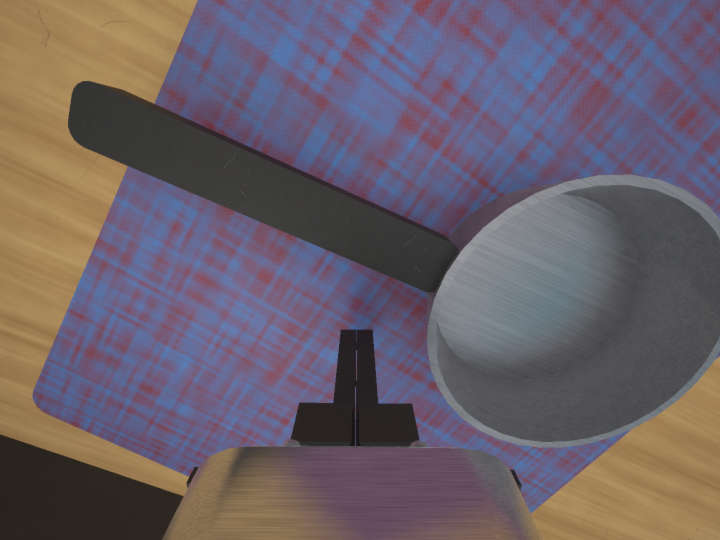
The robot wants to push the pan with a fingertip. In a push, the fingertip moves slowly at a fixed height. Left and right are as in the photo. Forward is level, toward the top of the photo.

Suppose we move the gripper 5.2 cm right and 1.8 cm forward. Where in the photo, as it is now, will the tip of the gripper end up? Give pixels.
(462, 314)

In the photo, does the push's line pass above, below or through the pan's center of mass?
Through it

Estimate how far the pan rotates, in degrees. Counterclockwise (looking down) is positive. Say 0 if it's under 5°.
0
